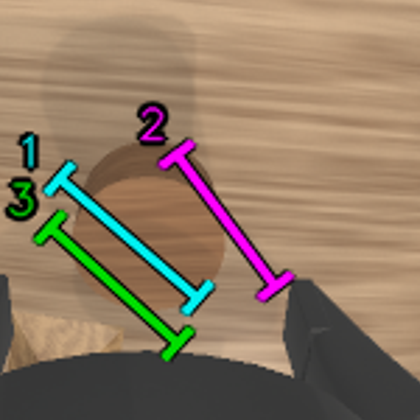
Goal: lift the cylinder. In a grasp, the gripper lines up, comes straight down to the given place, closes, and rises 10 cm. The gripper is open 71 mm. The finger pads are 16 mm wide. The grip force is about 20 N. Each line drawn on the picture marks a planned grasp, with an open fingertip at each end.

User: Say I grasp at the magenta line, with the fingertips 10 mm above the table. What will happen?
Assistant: A finger hits the cylinder on the way in.
